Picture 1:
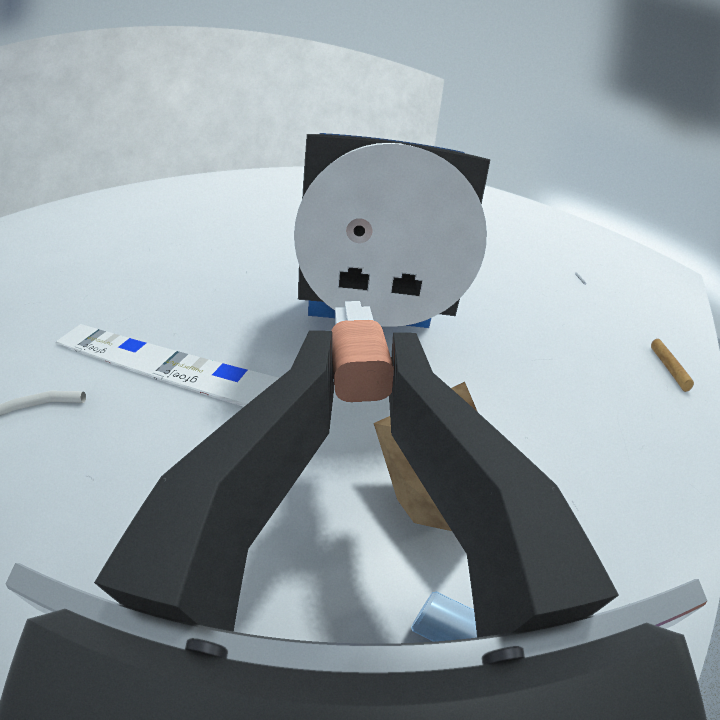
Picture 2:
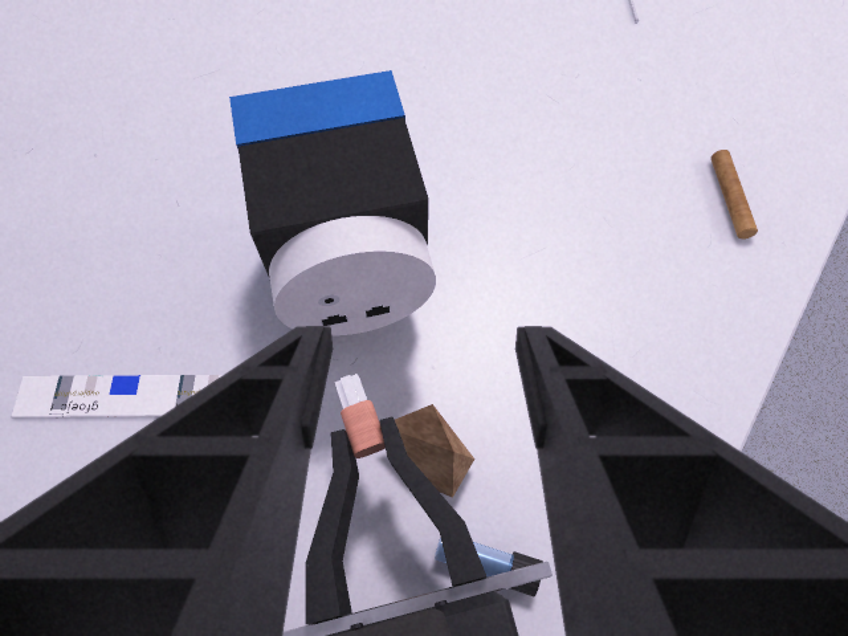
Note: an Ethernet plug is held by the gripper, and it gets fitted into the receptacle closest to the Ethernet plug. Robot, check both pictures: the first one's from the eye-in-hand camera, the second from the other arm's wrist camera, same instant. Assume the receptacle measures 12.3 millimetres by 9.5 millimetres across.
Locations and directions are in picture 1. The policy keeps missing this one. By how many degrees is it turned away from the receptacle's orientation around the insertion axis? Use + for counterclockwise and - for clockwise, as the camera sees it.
5°
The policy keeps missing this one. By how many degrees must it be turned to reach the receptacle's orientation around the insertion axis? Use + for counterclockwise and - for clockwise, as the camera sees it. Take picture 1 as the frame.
-5°
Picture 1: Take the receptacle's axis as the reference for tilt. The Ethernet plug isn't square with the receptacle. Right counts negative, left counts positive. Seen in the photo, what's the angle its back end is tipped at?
-7°
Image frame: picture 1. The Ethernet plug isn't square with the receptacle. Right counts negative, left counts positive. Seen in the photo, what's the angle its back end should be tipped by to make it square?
7°
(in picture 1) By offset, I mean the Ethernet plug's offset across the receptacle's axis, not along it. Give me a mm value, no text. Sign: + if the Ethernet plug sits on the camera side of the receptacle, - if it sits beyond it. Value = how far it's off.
1
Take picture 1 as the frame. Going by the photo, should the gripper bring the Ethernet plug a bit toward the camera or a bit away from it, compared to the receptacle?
A bit away from the camera, 1 mm.
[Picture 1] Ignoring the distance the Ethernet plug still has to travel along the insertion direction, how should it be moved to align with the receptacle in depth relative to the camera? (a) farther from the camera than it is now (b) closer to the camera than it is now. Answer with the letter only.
a
